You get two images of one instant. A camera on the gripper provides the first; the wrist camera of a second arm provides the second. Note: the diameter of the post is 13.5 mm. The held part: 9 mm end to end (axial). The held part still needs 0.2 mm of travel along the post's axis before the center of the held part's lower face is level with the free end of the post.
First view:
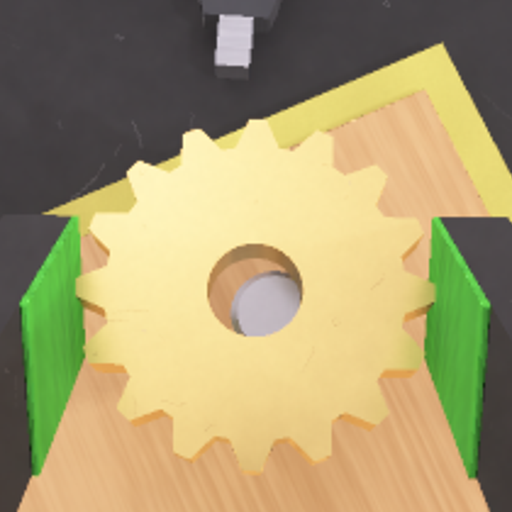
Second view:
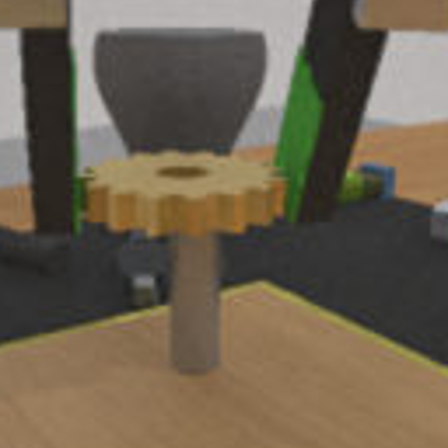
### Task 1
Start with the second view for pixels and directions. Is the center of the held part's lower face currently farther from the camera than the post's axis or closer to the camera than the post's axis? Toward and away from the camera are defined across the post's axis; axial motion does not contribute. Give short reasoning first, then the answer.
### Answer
Bottom at [182, 205], post at [195, 207]
Gap along the axis ≈ 0.2 mm
Pushed straight on, it lands at [182, 206]
Its miss has a component of 1.1 px farther from the camera
Scale that way ≈ 1.06 px/mm
Offset = 1.1 / 1.06 = 1.0 mm
=> Farther
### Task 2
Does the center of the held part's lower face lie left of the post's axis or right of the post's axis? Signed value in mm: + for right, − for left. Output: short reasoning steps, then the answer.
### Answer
Bottom at [182, 205], post at [195, 207]
Gap along the axis ≈ 0.2 mm
Pushed straight on, it lands at [182, 206]
Its miss has a component of 12.9 px left
Scale that way ≈ 3.96 px/mm
Offset = 12.9 / 3.96 = 3.3 mm
=> -3.3
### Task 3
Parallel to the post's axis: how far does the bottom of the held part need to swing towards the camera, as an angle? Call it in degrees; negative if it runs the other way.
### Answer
0
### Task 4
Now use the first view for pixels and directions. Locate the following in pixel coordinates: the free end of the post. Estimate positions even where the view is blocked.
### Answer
[275, 312]
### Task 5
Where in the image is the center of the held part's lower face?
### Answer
[254, 302]
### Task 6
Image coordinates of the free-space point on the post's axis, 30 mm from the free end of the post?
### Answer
[279, 264]
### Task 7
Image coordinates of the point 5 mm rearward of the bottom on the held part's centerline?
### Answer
[254, 295]
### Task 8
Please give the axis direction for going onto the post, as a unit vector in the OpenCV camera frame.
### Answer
[0.01, 0.20, 0.98]
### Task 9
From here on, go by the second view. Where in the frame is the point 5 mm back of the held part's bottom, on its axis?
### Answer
[182, 186]
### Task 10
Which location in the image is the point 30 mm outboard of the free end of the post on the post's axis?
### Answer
[196, 89]
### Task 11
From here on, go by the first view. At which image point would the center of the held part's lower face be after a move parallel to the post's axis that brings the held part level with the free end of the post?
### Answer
[254, 302]
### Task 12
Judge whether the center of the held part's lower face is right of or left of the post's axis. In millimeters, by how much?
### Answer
Left, 3.1 mm
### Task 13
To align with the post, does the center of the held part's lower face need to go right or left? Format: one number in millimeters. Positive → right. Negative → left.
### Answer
3.1
